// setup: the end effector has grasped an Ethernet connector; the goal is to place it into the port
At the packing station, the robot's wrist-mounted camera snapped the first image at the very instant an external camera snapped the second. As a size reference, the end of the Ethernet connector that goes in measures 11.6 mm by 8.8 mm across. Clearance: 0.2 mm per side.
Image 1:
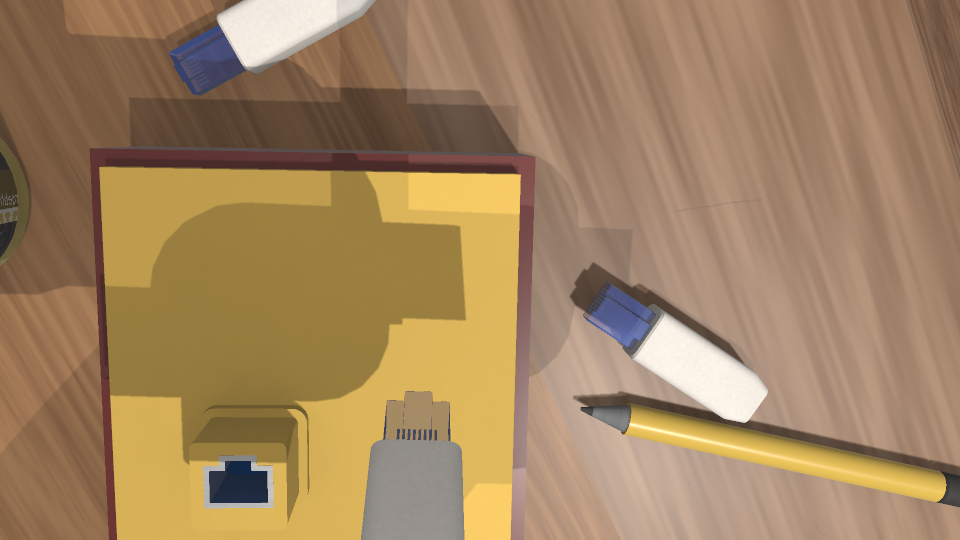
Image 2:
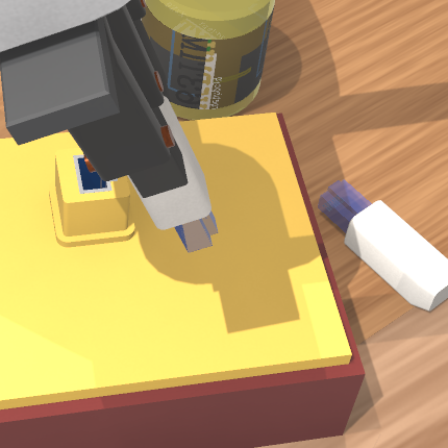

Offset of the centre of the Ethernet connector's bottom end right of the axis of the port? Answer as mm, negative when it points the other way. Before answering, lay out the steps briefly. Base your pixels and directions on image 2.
Leading end at x=196, y=231, port at x=92, y=172
Gap along the axis ≈ 17.5 mm
Pushed straight in, it lands at x=191, y=270
Its miss has a component of 106.5 px right
Scale that way ≈ 3.58 px/mm
Offset = 106.5 / 3.58 = 29.7 mm
Answer: 29.7
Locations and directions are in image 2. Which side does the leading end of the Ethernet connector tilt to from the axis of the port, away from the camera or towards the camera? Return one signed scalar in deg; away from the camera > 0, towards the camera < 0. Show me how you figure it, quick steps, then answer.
Leading end at x=196, y=231
10 mm back along its center line: x=186, y=211
If it were straight, that would be at x=200, y=208
The difference has a component of 2.3 px towards the camera
At about 3.1 px/mm, that's 2.3 / 3.1 = 0.7 mm
Its back end leans asin(0.7 / 10) = 4° that way, so its leading end points away from the camera
Answer: 4
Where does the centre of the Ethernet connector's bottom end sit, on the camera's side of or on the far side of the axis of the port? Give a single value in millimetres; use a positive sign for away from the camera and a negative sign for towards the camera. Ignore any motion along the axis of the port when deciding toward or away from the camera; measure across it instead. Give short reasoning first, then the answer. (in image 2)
Image 2: leading end at x=196, y=231, port at x=92, y=172
Image 1: leading end at x=417, y=414, port at x=238, y=487
Let g be the gap along the axis, d the offset away from image 2's camera, and s the offset to the right in image 2
s ≈ 29.8 mm
In image 2 it looks -14.5 mm out along the axis: 0.63 g + 0.77 d - 0.05 s = -14.5
In image 1 it looks 22.7 mm across the axis (right is positive): -0.97 d - 0.25 s = 22.7
Solving: g = 17.3 mm, d = -31.1 mm
Answer: -31.1
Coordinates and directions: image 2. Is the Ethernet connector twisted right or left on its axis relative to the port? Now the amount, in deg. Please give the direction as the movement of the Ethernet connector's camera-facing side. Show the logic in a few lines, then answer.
Across its leading end, its midline runs from x=180, y=236 to x=212, y=226
Matched to the port, that would run from x=180, y=237 to x=212, y=226
So it's rolled about 2° left
Answer: Left, 2 degrees
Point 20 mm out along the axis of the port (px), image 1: x=214, y=531
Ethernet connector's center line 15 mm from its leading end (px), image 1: x=415, y=470
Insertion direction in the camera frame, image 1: [-0.05, -0.15, 0.99]
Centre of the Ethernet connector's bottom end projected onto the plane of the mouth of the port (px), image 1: x=419, y=386
